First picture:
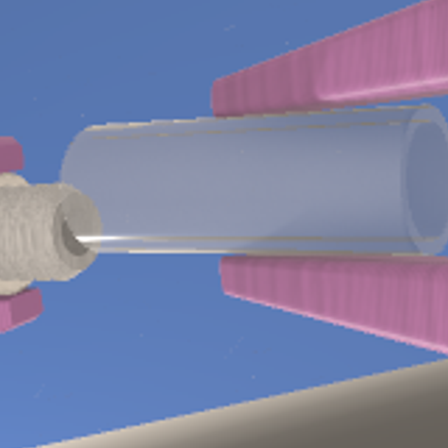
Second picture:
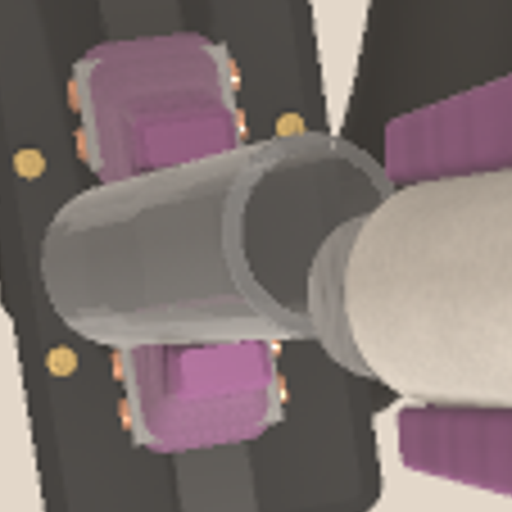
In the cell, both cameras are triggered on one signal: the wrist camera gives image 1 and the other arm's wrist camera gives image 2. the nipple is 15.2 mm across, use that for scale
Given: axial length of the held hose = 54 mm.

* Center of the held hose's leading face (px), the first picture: [101, 188]
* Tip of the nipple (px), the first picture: [77, 231]
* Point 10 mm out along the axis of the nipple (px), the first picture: [131, 229]
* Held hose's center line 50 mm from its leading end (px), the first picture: [405, 180]
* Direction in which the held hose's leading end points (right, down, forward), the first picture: [-0.86, 0.02, 0.50]
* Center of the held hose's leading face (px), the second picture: [318, 234]
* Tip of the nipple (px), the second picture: [363, 296]
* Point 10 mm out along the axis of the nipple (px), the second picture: [313, 298]
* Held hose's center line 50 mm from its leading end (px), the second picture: [131, 263]
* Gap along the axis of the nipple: 3 mm
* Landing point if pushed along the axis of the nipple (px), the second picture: [334, 232]
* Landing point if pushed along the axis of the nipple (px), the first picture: [84, 189]
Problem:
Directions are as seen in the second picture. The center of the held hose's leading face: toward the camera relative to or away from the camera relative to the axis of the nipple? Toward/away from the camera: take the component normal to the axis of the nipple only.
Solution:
Toward
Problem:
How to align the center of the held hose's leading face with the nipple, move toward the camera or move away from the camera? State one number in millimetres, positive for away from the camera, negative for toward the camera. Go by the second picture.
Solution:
3
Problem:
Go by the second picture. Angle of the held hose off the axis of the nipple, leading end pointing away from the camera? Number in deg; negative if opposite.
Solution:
-2
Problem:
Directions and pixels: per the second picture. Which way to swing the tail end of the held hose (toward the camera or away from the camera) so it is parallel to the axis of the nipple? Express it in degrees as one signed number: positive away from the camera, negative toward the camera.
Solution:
-2
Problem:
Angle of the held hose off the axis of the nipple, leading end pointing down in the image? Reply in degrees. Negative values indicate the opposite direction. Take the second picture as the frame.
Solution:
-1
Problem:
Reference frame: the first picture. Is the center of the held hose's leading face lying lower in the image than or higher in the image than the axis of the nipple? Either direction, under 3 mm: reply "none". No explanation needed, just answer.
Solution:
Higher
